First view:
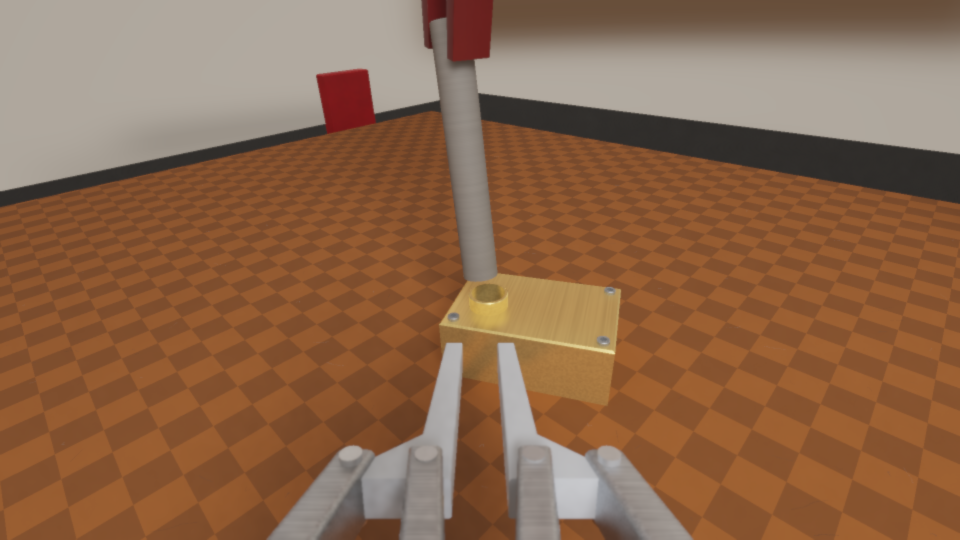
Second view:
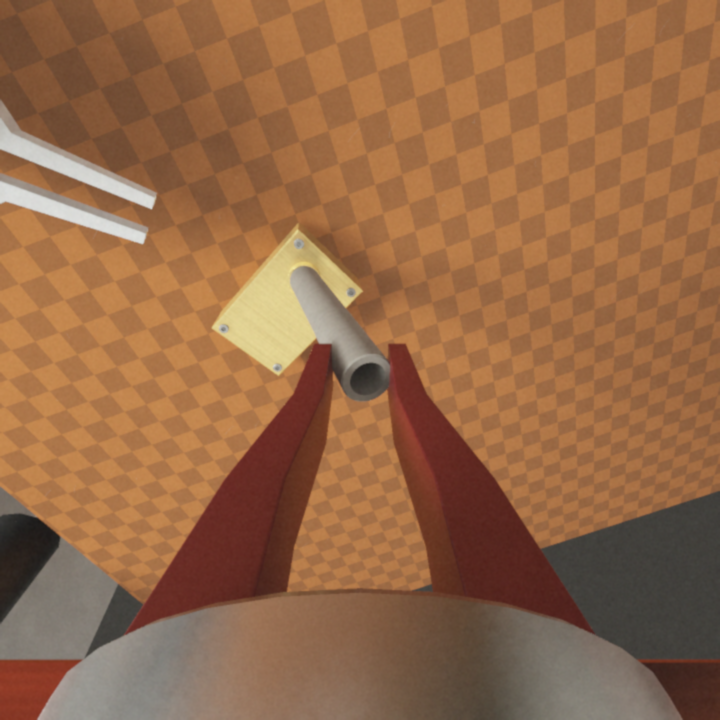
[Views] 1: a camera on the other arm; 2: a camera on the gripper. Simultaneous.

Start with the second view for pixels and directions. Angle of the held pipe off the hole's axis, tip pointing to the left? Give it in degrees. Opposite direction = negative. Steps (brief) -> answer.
Tip at [304, 280]
50 mm back along its center line: [324, 311]
If it were straight, that would be at [304, 312]
The difference has a component of 20.4 px to the right
At about 2.34 px/mm, that's 20.4 / 2.34 = 8.7 mm
Its rear end leans asin(8.7 / 50) = 10° that way, so its tip points to the left
Answer: 10

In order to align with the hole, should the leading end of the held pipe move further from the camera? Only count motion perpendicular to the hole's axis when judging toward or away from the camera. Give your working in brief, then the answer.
The second view: tip at [304, 280], hole at [304, 281]
The first view: tip at [480, 275], hole at [488, 292]
Let g be the gap along the axis, d the offset away from the second view's camera, and s the offset to the right in the second view
s ≈ 0.2 mm
In the second view it looks -0.5 mm out along the axis: 0.27 g + 0.96 d = -0.5
In the first view it looks 8.5 mm out along the axis: 0.84 g + 0.21 d + 0.5 s = 8.5
Solving: g = 10.9 mm, d = -3.6 mm
Answer: yes
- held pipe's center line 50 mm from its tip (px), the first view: [467, 170]
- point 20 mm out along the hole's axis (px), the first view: [487, 257]
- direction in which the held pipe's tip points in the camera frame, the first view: [0.11, 0.93, 0.36]
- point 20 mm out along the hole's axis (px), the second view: [304, 292]
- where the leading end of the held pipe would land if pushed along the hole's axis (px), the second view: [304, 275]
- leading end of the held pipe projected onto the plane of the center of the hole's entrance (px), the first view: [481, 294]
